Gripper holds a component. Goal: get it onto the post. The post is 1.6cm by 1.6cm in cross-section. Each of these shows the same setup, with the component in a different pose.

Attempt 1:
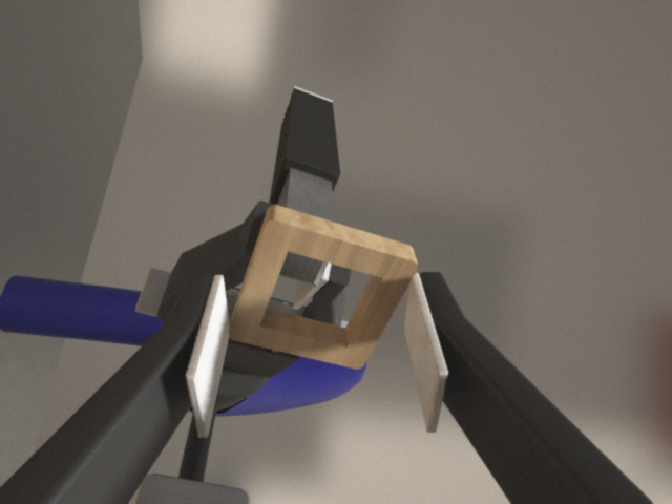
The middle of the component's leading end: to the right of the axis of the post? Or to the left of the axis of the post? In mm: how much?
Right, 5.1 mm
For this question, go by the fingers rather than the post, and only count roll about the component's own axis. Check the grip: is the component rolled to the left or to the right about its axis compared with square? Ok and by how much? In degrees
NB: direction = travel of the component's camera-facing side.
Right, 20°
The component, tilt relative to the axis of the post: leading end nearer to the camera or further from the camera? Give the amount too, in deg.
0°
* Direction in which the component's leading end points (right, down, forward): [-0.04, -0.55, 0.84]

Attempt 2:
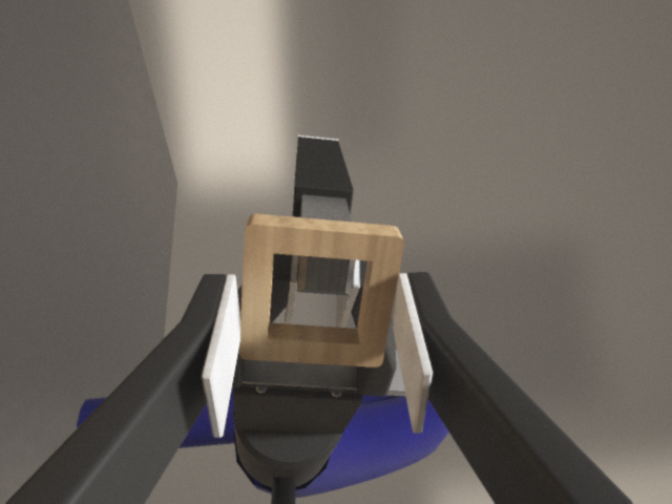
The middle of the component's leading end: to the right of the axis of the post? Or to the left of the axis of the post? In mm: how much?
Left, 2.9 mm
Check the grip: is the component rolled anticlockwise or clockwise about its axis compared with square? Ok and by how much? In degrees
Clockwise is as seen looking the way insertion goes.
Clockwise, 6°
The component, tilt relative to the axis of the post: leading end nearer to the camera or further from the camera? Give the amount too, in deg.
0°
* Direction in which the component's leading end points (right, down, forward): [-0.06, -0.41, 0.91]

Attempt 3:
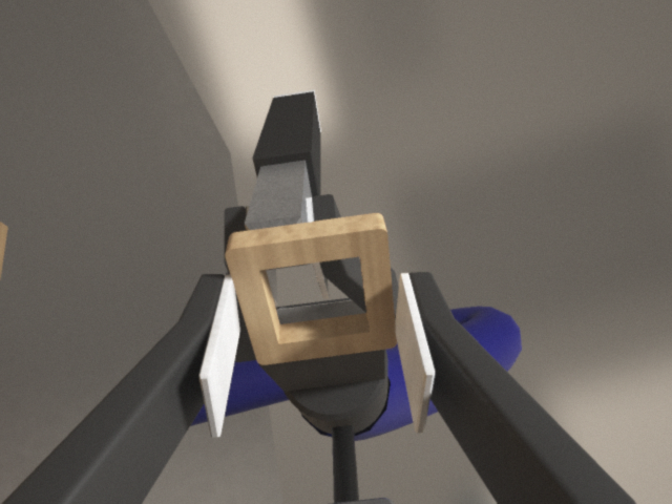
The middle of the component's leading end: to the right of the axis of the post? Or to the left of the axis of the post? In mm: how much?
Right, 11.6 mm
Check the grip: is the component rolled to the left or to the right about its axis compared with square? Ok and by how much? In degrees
Left, 8°
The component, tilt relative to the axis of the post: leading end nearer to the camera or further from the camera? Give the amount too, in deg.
Nearer, 3°
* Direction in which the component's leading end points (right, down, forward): [-0.05, -0.55, 0.84]

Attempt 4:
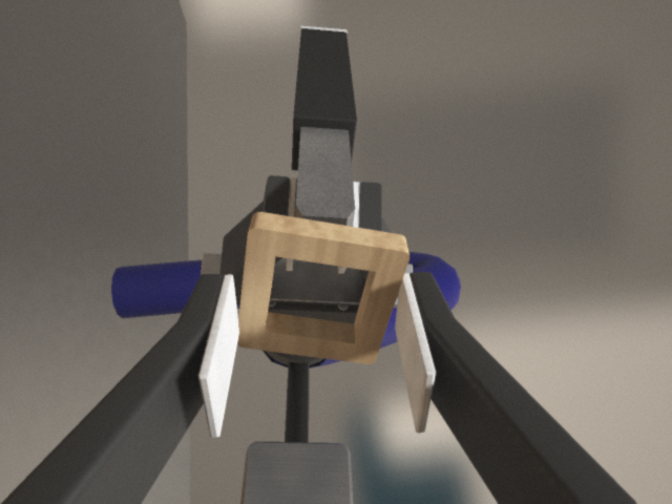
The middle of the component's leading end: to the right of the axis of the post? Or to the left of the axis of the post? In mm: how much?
Left, 1.5 mm
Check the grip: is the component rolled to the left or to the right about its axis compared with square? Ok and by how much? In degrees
Right, 10°
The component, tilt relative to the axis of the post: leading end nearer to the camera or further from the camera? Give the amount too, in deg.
Further, 7°
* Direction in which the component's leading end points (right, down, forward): [0.00, -0.56, 0.83]

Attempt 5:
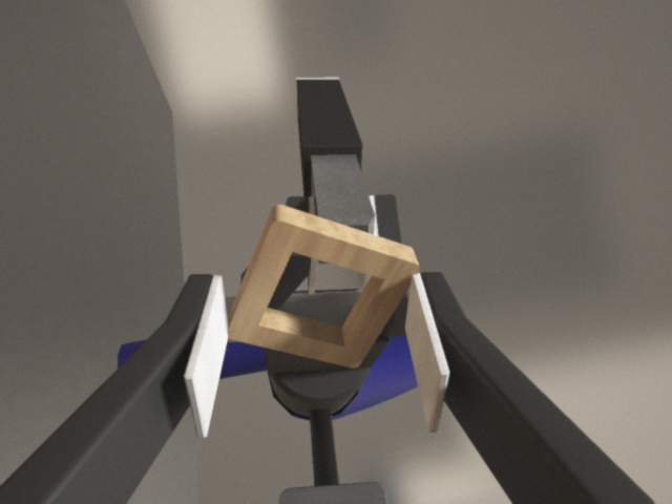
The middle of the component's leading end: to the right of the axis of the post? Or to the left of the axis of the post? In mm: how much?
Left, 9.6 mm
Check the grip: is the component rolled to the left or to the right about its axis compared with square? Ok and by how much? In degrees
Right, 23°
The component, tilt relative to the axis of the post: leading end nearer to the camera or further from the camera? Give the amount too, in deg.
Nearer, 1°
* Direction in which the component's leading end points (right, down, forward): [-0.09, -0.57, 0.82]

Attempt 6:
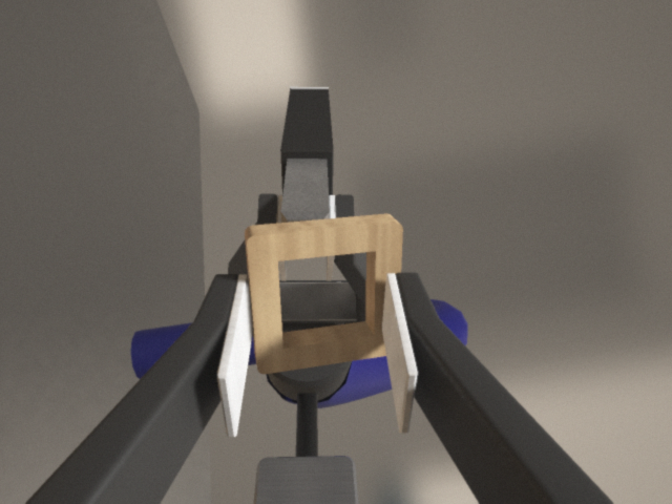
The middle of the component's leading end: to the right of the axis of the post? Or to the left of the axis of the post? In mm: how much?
Right, 5.2 mm
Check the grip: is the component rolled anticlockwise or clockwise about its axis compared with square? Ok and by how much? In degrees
Anticlockwise, 1°
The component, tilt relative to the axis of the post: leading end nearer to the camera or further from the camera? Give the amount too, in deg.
Further, 11°
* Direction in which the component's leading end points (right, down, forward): [-0.24, -0.37, 0.90]

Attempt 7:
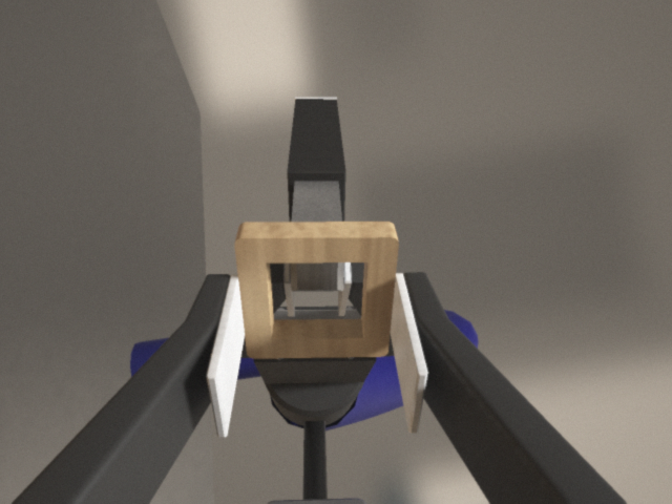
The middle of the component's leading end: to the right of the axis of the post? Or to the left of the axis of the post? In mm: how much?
0.0 mm
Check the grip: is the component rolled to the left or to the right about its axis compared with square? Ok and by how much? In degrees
0°
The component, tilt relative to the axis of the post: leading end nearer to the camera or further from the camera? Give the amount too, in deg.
0°
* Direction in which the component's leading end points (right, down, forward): [-0.04, -0.55, 0.84]

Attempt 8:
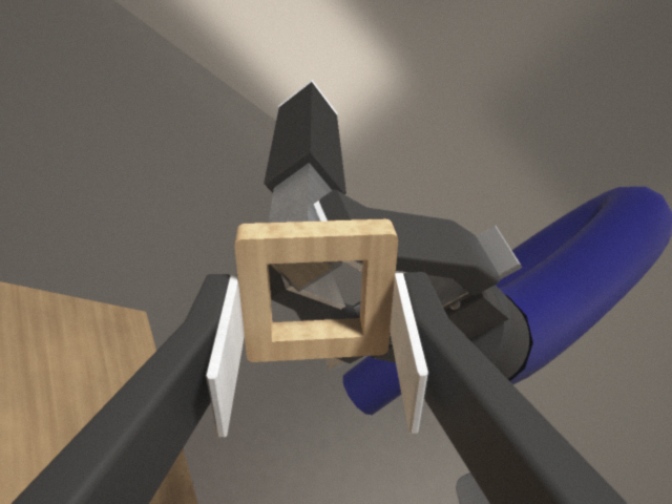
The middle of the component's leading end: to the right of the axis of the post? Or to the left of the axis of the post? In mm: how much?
Right, 3.9 mm
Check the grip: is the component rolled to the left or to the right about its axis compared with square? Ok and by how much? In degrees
0°
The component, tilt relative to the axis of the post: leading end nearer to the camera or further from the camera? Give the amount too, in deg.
Further, 1°
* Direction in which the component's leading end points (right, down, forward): [-0.09, -0.53, 0.85]
